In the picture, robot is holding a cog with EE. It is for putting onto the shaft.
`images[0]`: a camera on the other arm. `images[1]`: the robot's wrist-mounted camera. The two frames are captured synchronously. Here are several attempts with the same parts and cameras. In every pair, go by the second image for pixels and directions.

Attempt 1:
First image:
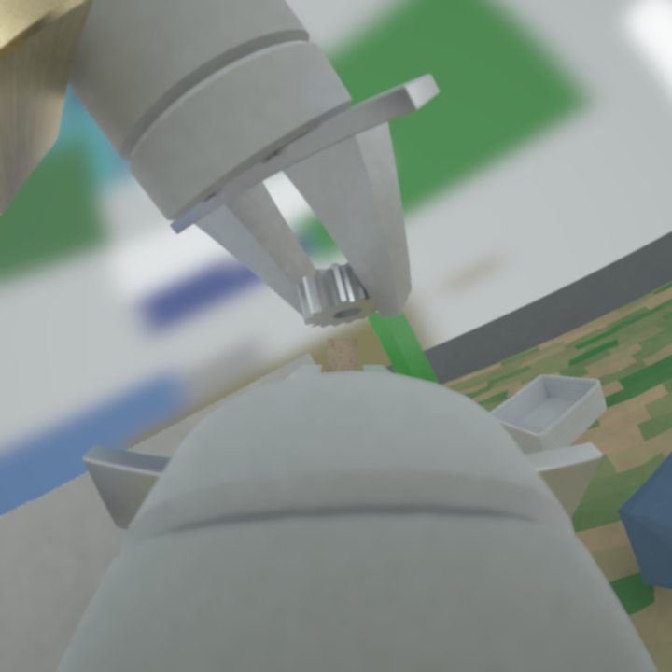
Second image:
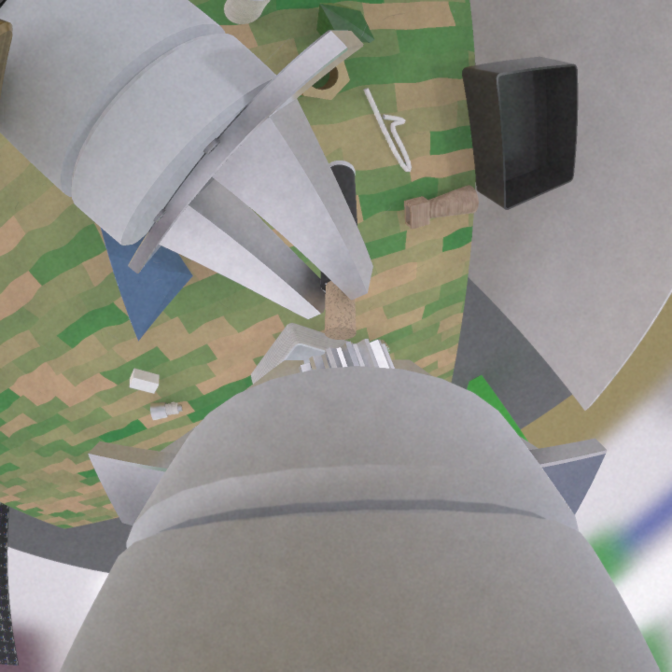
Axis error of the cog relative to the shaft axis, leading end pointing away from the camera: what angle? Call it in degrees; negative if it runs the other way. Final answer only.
0

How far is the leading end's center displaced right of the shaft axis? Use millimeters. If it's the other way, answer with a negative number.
0.3

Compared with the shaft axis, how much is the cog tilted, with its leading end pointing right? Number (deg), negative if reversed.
-18

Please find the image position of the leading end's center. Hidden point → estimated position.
[341, 362]

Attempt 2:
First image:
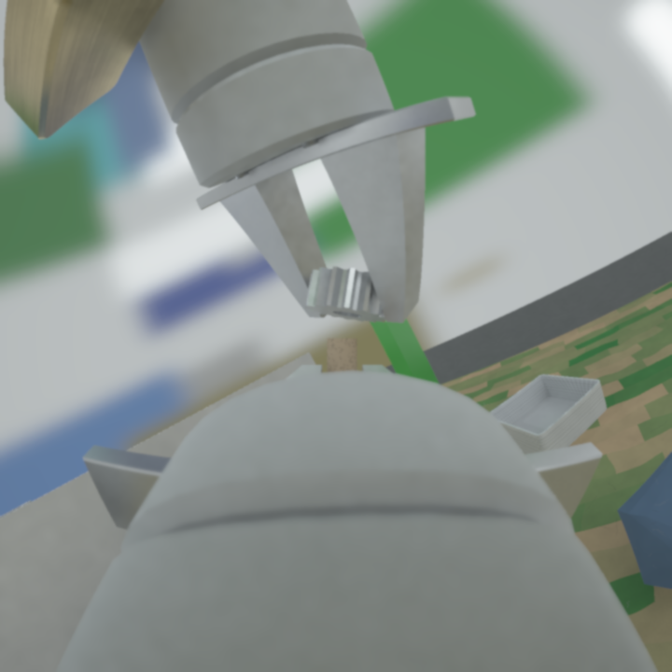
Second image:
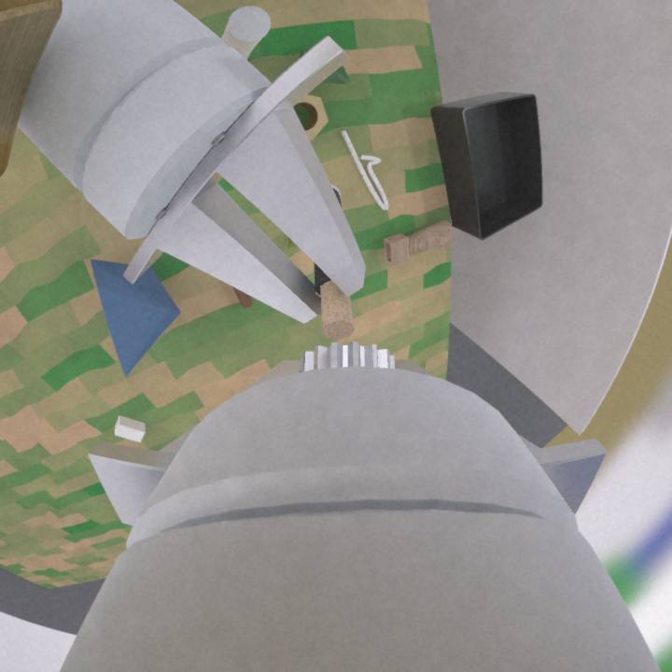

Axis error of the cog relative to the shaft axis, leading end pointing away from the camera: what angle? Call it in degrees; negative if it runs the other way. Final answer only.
-8

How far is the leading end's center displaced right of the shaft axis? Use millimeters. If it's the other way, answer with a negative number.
2.0

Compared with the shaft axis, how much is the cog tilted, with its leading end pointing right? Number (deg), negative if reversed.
5

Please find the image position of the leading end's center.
[347, 361]
